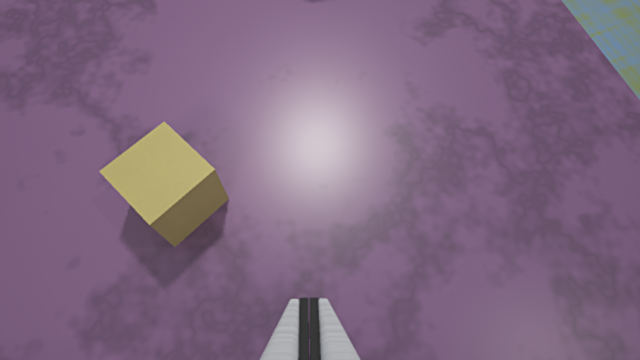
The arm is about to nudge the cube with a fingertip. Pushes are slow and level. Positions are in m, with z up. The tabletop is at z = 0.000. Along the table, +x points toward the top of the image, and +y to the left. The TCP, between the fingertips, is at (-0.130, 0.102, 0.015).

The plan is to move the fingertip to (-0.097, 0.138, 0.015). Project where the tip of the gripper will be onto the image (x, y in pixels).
(184, 198)

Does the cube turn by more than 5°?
No.

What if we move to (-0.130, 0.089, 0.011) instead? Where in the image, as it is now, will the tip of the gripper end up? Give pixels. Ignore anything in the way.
(362, 326)

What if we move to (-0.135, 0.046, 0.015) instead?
(537, 347)
